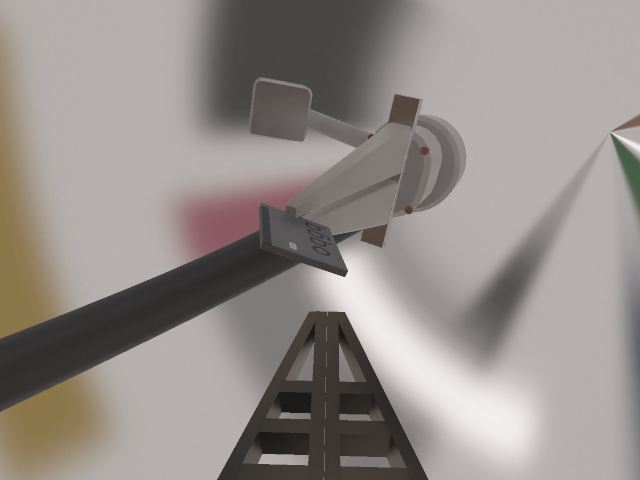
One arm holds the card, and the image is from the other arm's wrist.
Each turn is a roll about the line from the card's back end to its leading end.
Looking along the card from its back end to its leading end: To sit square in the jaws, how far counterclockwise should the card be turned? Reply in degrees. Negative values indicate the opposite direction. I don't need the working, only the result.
-14

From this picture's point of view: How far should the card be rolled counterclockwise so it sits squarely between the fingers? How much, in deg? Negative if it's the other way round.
14
